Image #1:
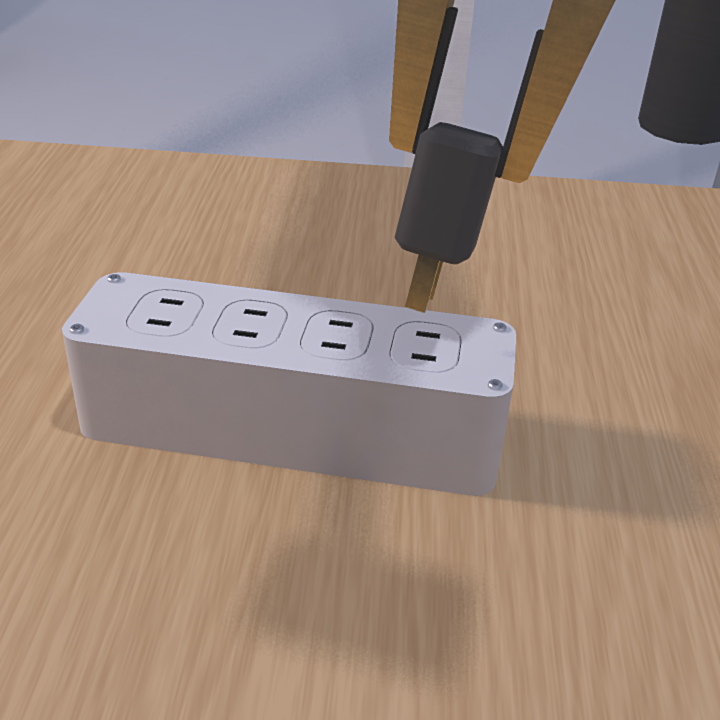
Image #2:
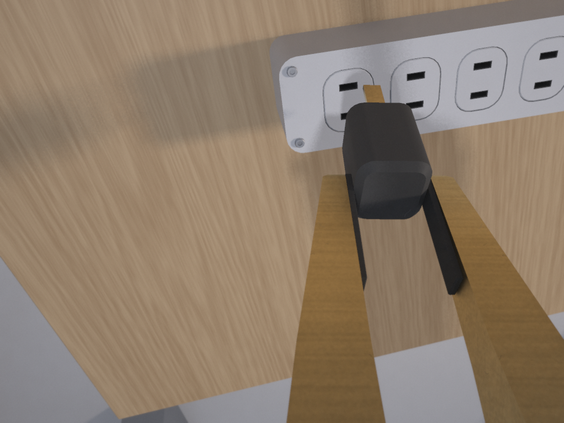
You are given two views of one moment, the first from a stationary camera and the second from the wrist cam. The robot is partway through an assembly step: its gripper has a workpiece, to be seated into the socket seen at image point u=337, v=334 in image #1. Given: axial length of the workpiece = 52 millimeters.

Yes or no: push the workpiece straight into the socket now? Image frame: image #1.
No. Tilt the workpiece's back end 10° to the left and 12° nearer to the camera, pivoting on its tip. Roll it 7° anticlockwise, as seen from its back end. Shift the workpiece 24.9 mm to the left and 9.3 mm further from the camera. Then slide it straight in.
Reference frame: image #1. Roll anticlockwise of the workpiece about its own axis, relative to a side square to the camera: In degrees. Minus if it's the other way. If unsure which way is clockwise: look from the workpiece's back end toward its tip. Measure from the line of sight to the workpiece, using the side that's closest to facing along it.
-6
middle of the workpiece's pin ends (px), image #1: (419, 303)
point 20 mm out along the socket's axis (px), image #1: (339, 281)
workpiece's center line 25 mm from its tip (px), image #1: (440, 225)
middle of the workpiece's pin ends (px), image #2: (368, 101)
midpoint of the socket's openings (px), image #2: (415, 90)
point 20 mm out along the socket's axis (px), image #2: (433, 106)
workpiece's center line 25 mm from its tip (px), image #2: (378, 141)
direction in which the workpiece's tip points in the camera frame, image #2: [0.00, -0.73, 0.69]
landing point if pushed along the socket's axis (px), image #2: (355, 85)
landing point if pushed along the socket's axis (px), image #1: (414, 356)
